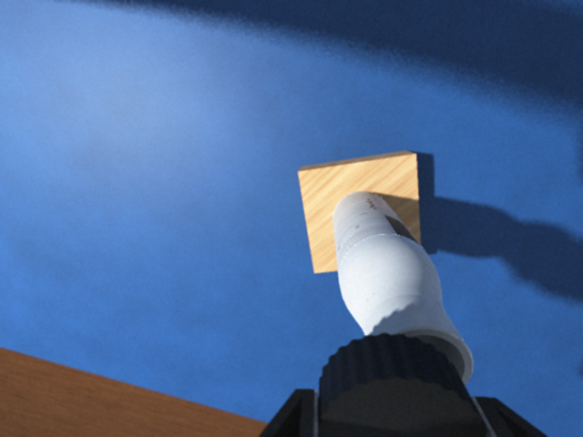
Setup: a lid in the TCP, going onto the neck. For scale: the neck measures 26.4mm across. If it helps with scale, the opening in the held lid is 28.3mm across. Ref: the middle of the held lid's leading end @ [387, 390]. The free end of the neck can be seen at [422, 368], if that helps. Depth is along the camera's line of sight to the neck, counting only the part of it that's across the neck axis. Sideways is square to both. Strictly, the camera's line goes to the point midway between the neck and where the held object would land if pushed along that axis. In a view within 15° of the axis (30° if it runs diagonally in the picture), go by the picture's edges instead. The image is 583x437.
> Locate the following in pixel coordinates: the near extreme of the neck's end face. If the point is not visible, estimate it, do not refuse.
[410, 330]
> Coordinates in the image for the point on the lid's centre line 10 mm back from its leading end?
[396, 429]
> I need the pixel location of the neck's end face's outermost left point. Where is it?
[376, 377]
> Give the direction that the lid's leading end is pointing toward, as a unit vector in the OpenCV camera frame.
[0.12, -0.29, 0.95]
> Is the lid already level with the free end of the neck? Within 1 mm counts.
no
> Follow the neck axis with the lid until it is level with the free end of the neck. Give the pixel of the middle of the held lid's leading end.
[381, 365]
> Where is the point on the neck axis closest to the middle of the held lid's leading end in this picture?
[432, 393]
